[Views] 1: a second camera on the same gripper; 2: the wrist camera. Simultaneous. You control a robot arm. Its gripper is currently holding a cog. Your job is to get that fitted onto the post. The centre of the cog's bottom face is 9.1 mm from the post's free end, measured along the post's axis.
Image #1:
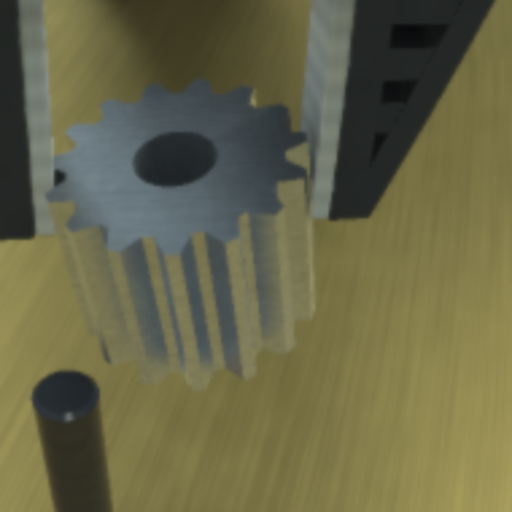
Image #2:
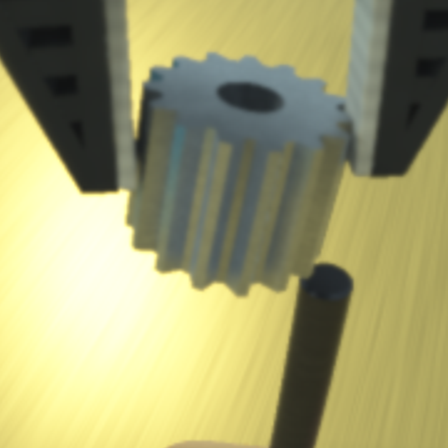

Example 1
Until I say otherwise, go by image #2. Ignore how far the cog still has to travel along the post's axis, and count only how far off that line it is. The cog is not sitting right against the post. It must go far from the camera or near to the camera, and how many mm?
Far from the camera, by 5.3 mm.
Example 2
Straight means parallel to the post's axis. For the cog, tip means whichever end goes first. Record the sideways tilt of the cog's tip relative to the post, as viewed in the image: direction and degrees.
Left, 6°
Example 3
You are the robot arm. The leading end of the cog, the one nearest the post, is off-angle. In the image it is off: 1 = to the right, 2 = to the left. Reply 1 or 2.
2
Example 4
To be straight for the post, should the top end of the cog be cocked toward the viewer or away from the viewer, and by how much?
Toward the viewer, 5°
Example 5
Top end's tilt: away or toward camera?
away
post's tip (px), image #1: (64,391)
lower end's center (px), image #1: (199,295)
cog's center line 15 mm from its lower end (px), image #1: (177,174)
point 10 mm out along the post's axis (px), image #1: (53,319)
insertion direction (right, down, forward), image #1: [0.08, 0.80, 0.60]
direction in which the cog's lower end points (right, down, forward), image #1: [0.19, 0.74, 0.64]
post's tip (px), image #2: (327,278)
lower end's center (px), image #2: (222,233)
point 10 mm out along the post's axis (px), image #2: (339,212)
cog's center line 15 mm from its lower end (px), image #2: (247,111)
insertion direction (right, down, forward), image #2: [-0.02, 0.84, 0.55]
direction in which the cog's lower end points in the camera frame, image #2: [-0.14, 0.86, 0.48]
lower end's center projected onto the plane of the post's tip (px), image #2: (217,293)
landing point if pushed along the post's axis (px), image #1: (200,361)
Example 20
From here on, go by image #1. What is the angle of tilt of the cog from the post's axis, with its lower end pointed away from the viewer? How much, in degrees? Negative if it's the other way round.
+4
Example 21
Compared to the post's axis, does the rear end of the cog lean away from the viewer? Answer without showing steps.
no
